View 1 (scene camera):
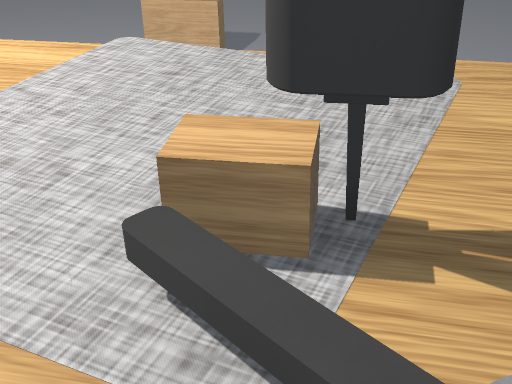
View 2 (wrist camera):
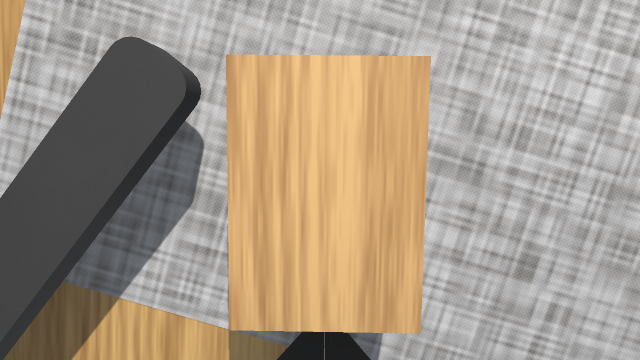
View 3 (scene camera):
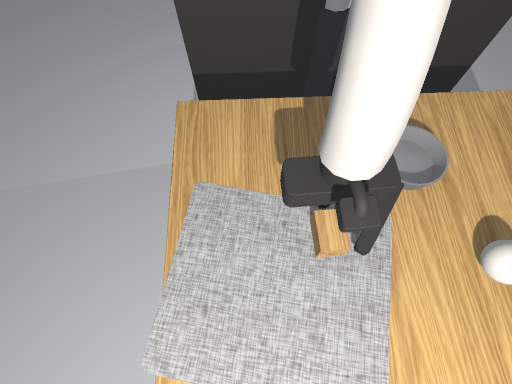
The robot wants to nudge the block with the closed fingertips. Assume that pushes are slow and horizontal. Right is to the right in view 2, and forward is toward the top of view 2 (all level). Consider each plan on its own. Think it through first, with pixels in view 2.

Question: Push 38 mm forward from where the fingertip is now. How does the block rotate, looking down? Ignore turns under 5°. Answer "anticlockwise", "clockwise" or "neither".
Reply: Center of mass: (326, 185)
Path: (324, 333) to (326, 213)
The line of the push goes through the center of mass.
That leaves almost no lever to turn it.
Answer: neither

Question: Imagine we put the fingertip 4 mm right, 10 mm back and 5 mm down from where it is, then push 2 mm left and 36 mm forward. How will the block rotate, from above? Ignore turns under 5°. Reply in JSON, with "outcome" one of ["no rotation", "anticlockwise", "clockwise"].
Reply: Center of mass: (326, 185)
Path: (337, 357) to (331, 247)
The line of the push goes through the center of mass.
That leaves almost no lever to turn it.
Answer: {"outcome": "no rotation"}
